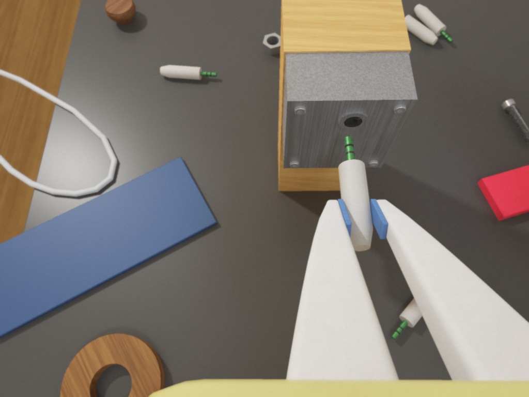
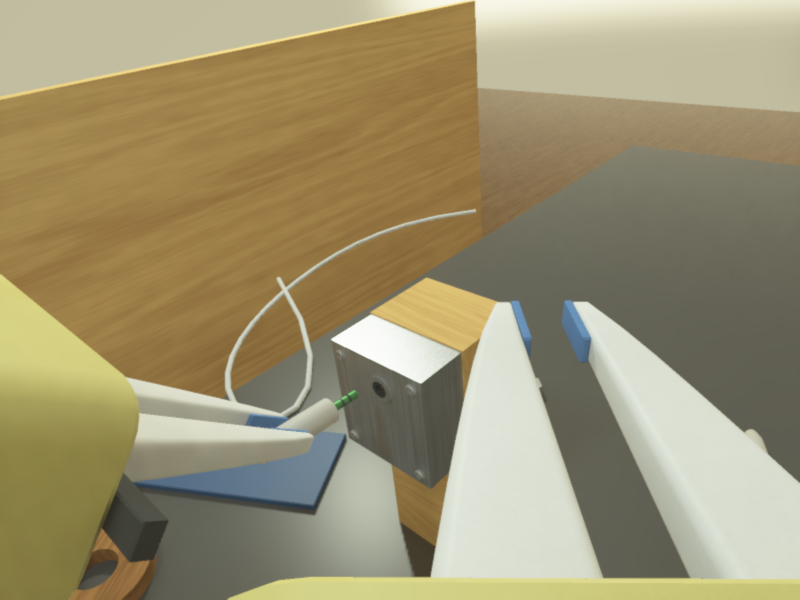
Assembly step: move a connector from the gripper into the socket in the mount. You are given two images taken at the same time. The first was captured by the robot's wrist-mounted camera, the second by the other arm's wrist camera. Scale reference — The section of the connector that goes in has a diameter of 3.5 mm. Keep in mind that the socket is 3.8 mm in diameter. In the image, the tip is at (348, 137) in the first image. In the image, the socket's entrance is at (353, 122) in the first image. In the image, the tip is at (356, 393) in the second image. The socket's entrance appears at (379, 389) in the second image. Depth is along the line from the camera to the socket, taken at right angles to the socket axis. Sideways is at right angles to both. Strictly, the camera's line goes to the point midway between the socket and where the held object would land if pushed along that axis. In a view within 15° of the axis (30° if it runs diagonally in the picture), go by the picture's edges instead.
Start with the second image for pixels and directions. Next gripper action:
Swing the connector's rear end 3° down in the image and 2° away from the camera, pivoting on its tip. Shift the connector 4.2 mm down in the image and 0.5 mm toward the camera. Then push it straight in.
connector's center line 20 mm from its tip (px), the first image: (352, 179)
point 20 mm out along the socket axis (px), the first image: (357, 162)
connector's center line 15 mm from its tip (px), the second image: (328, 411)
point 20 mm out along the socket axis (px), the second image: (344, 415)
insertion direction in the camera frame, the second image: [0.68, -0.42, 0.60]
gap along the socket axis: 9.5 mm
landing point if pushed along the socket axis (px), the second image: (372, 381)
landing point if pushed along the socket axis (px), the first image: (346, 118)

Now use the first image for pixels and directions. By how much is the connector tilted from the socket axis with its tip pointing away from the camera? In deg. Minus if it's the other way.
4

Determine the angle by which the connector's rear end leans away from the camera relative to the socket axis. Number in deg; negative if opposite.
-4

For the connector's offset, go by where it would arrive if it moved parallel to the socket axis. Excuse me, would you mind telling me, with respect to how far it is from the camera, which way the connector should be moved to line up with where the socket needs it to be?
Farther from the camera

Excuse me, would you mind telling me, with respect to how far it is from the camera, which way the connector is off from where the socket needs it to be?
Too near the camera
